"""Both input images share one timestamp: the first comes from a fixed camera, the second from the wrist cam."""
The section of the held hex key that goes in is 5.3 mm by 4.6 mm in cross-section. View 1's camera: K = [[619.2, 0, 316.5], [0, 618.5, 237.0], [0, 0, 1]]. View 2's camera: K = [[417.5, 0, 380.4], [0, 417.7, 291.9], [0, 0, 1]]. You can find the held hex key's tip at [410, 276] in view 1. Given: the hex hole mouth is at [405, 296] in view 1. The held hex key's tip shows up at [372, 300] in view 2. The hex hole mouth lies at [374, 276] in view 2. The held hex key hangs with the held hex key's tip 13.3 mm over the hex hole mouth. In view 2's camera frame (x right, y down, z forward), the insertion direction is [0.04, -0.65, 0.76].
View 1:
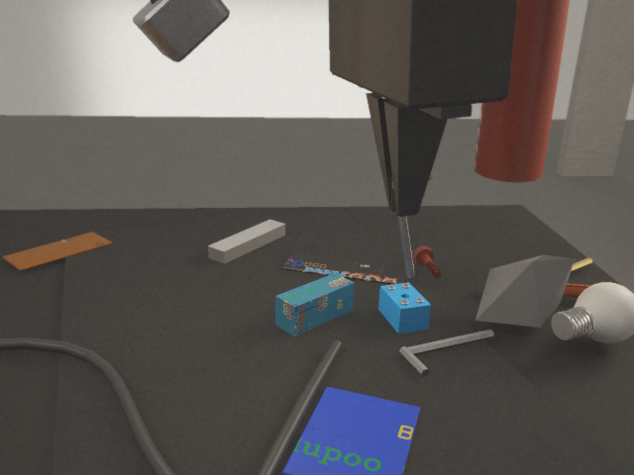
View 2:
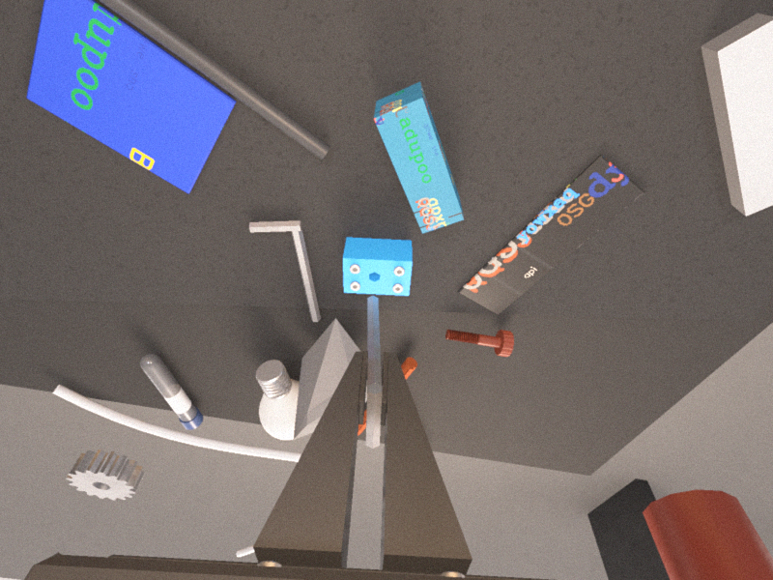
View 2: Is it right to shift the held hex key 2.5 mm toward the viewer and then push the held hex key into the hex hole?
Not yet. Swing the held hex key's back end 2.8° to the left and 12.1° away from the viewer, pivoting on its tip. Then make that move, and guide it straight in.
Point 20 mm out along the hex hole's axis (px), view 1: [408, 266]
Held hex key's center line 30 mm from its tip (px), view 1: [404, 231]
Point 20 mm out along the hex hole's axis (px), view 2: [372, 306]
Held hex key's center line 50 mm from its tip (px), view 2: [374, 374]
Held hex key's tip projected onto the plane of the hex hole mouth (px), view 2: [374, 281]
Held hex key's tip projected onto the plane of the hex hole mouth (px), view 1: [409, 295]

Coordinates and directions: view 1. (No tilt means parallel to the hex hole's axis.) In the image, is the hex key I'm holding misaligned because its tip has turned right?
Yes

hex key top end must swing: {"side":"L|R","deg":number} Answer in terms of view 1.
{"side":"R","deg":12.2}
